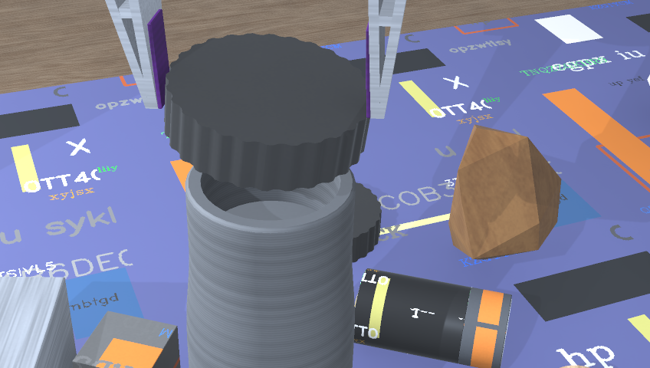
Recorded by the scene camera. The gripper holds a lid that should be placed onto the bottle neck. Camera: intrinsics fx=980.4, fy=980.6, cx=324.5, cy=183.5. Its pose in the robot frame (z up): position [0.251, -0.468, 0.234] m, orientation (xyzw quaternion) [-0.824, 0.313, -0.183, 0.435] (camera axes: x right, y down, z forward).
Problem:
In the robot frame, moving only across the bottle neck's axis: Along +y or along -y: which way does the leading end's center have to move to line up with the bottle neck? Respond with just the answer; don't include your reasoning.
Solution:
-y
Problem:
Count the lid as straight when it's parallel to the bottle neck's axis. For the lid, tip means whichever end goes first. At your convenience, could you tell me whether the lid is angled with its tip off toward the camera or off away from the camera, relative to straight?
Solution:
Away
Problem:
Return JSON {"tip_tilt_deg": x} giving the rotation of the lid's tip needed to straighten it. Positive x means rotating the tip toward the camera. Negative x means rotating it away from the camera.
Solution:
{"tip_tilt_deg": 4}
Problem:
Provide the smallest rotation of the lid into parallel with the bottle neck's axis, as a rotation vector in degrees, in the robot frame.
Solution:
[-6, -2, 0]
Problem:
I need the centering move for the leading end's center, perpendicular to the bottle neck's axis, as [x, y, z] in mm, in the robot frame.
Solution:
[-0.6, -2.5, 0.0]
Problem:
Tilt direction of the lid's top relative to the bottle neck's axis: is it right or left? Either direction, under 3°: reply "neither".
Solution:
right
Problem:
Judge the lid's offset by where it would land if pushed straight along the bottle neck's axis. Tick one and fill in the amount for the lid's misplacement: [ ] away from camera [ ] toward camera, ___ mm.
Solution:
Away from camera, 2.3 mm
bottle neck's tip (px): (270, 179)
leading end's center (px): (265, 128)
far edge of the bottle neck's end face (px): (270, 137)
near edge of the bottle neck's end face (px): (271, 227)
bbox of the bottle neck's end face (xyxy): [188, 137, 351, 227]
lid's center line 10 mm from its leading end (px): (269, 92)
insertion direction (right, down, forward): [-0.03, 0.83, 0.56]
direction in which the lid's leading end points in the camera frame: [-0.13, 0.79, 0.60]
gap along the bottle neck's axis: 12.5 mm
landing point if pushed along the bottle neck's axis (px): (266, 174)
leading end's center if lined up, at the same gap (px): (270, 133)
